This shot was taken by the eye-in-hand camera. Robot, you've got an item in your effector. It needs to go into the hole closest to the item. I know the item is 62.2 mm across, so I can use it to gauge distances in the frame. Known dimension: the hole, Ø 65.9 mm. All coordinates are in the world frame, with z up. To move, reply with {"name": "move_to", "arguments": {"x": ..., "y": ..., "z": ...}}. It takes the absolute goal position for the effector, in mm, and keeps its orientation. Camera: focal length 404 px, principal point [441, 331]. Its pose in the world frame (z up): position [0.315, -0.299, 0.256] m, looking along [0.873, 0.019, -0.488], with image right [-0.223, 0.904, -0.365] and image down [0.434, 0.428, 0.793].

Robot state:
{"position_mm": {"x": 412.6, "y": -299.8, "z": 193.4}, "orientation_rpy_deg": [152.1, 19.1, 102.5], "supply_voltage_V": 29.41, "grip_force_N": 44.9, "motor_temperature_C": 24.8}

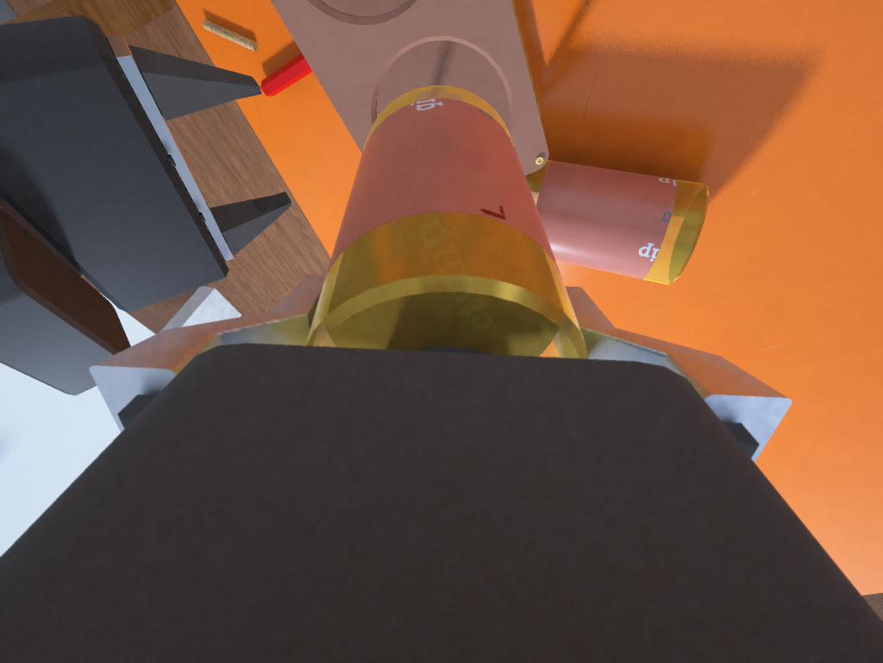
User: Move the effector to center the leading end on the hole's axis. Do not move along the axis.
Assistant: {"name": "move_to", "arguments": {"x": 412.6, "y": -300.3, "z": 193.5}}

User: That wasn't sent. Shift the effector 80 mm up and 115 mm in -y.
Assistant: {"name": "move_to", "arguments": {"x": 412.6, "y": -414.8, "z": 273.4}}
